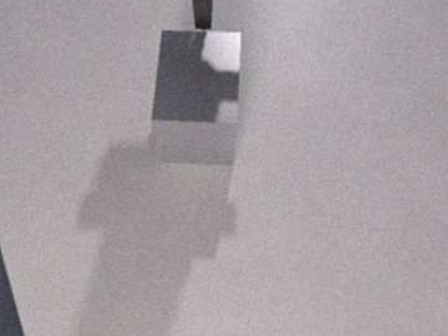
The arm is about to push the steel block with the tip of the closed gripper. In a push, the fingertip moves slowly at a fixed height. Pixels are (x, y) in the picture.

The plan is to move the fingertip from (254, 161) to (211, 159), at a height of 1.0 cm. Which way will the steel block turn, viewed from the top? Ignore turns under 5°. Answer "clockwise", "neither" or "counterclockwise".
clockwise
